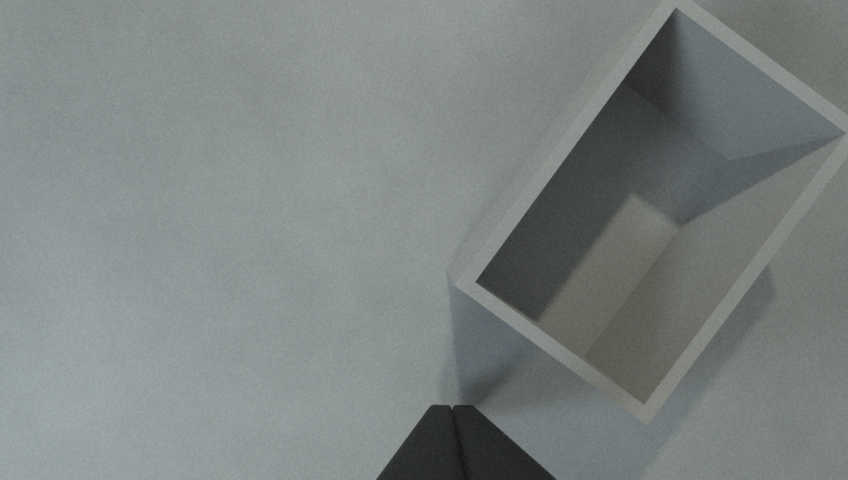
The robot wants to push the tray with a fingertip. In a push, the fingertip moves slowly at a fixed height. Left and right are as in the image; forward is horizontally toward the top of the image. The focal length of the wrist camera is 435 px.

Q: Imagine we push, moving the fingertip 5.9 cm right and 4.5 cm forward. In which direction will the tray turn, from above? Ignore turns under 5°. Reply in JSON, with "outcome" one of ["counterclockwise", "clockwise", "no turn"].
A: {"outcome": "counterclockwise"}

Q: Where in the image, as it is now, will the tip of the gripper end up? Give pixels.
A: (613, 295)

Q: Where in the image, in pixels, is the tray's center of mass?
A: (613, 212)

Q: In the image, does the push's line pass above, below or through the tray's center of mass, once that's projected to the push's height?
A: Below it

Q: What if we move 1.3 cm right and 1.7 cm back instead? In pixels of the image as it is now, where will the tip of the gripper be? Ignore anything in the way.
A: (487, 465)
